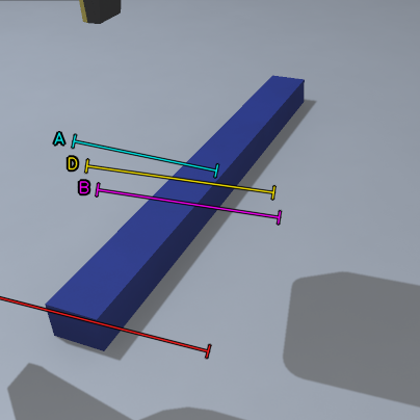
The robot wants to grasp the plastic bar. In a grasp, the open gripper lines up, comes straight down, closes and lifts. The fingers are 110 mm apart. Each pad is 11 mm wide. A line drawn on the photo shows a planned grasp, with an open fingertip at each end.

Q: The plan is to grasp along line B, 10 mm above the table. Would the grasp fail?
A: No
